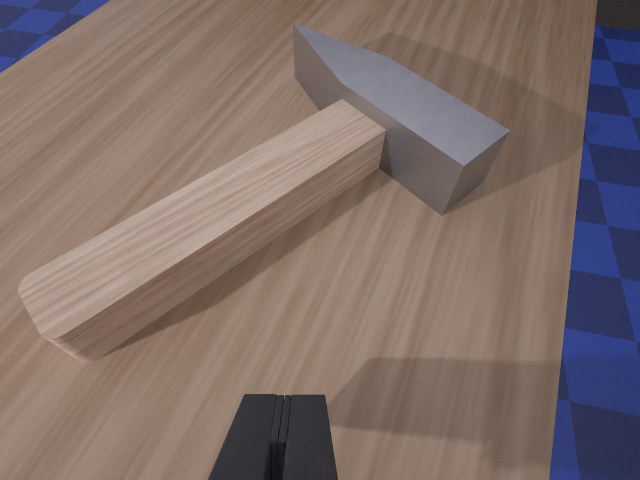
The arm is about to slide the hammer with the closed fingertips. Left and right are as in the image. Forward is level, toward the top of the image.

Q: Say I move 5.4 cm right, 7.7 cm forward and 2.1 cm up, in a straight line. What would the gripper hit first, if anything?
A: Nothing

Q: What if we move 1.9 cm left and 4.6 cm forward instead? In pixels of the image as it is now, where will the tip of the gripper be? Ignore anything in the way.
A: [236, 280]
